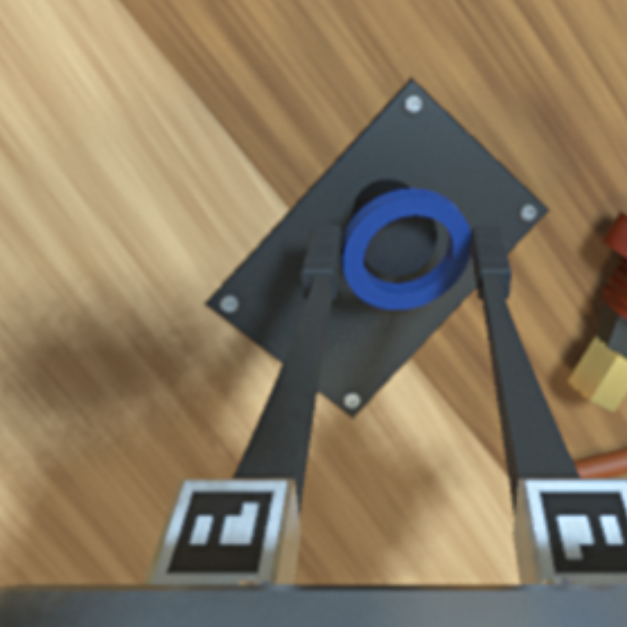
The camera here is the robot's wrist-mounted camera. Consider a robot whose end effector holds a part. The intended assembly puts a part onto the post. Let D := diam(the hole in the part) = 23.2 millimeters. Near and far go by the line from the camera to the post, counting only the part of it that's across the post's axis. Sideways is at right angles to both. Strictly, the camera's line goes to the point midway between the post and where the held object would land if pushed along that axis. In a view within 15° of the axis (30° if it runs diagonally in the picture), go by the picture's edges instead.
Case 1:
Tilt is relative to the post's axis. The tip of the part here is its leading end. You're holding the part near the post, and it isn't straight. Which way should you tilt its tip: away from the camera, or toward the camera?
away
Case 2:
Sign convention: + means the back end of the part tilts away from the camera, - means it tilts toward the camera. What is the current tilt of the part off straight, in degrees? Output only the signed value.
+17
